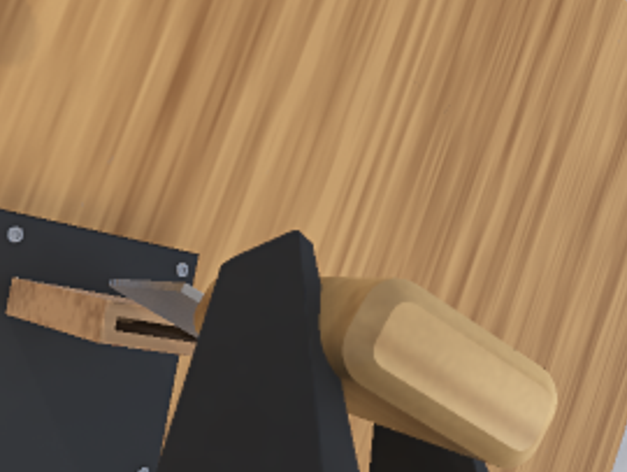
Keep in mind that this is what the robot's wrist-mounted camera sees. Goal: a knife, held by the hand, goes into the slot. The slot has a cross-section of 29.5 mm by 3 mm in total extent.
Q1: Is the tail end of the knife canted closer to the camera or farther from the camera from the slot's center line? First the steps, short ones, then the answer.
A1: If it were straight, the knife would be seen about 32° from end-on
It's seen about 12° from end-on
Its tail end leans 32 - 12 = 20° closer to the camera, so its tip points farther from the camera
Answer: Closer
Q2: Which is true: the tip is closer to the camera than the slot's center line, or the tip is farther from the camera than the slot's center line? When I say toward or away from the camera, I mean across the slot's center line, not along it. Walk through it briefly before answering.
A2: Tip at (160, 314), slot at (173, 332)
Gap along the axis ≈ 4.7 mm
Pushed straight in, it lands at (149, 311)
Its miss has a component of 29.1 px closer to the camera
Scale that way ≈ 3.88 px/mm
Offset = 29.1 / 3.88 = 7.5 mm
Answer: Closer
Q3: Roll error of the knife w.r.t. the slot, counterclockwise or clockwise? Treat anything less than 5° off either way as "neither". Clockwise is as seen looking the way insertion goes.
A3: Clockwise
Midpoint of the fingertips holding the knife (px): (347, 318)
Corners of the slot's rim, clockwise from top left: (117, 316), (228, 334), (225, 347), (114, 330)
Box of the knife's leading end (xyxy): [119, 289, 200, 339]
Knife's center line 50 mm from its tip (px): (224, 327)
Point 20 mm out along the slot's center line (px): (225, 346)
